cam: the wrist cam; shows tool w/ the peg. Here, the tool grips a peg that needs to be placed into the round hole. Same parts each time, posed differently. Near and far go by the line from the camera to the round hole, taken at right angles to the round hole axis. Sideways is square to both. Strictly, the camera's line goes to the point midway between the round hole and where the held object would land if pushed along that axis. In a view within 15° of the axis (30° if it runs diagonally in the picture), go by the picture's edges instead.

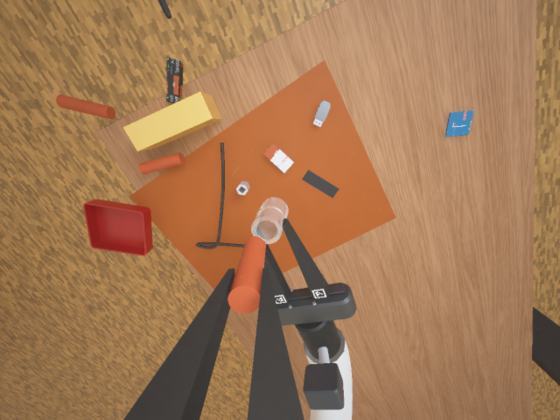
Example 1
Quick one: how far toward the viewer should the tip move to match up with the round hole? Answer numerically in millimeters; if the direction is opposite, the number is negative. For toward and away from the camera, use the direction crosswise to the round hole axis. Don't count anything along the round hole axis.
3.7
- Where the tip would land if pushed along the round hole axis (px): (261, 231)
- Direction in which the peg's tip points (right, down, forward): [-0.03, -0.26, 0.96]

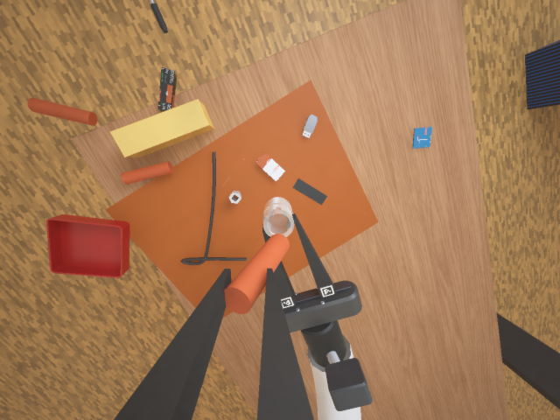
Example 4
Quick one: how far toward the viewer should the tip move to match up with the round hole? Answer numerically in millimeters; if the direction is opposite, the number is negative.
7.3
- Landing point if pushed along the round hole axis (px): (278, 231)
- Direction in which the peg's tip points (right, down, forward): [0.34, -0.33, 0.88]

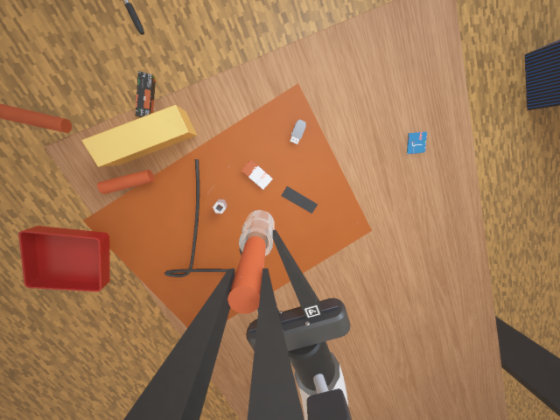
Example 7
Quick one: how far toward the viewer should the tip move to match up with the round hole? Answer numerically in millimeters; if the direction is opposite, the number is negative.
0.0
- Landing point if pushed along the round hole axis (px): (255, 243)
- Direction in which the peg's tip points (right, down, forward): [-0.03, -0.26, 0.96]

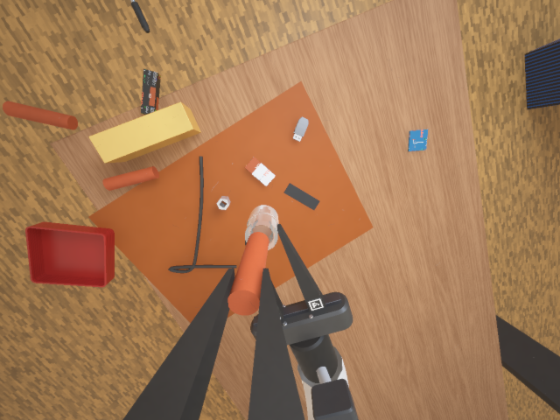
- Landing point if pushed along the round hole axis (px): (259, 236)
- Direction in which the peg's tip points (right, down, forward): [0.02, -0.35, 0.94]

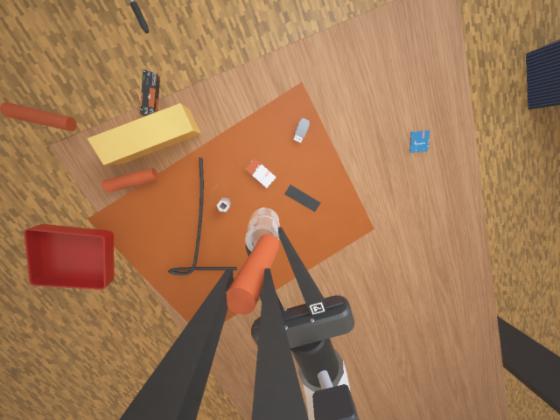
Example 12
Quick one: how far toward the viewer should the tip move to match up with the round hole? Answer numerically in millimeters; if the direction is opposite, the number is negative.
-1.5
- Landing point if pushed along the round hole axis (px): (269, 239)
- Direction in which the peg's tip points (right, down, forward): [0.18, -0.31, 0.93]

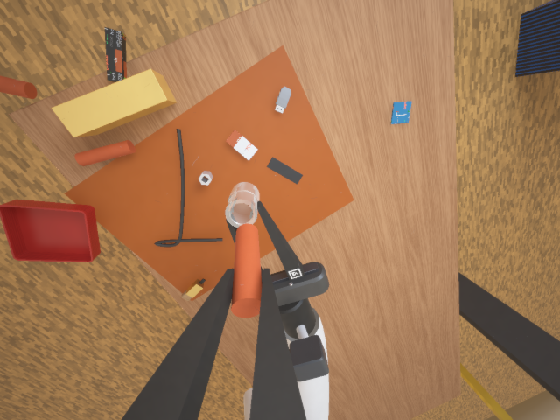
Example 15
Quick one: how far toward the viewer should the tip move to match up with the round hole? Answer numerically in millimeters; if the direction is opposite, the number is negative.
3.4
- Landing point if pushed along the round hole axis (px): (249, 218)
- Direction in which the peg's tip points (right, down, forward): [-0.13, -0.52, 0.84]

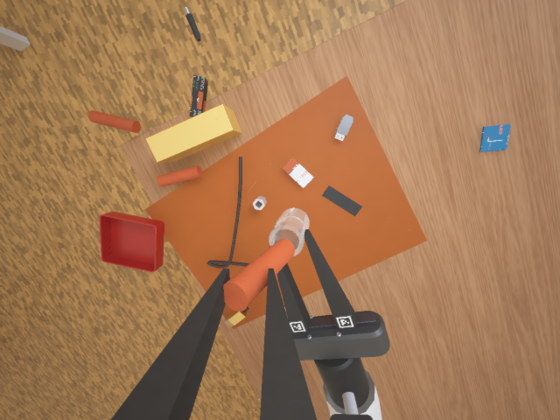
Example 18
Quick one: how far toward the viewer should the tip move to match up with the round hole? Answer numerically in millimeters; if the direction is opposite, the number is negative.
5.3
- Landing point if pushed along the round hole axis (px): (285, 246)
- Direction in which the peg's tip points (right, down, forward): [0.43, -0.23, 0.87]

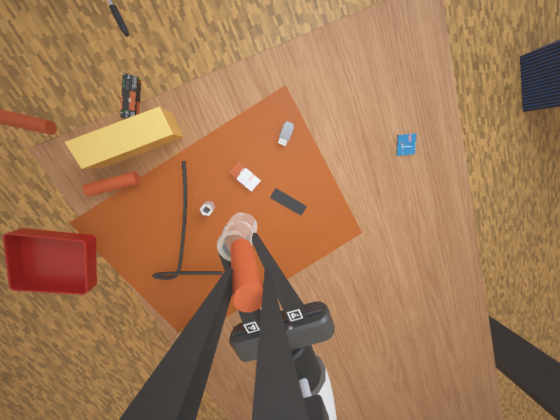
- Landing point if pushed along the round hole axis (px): (241, 246)
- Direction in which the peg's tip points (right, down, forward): [-0.24, -0.22, 0.95]
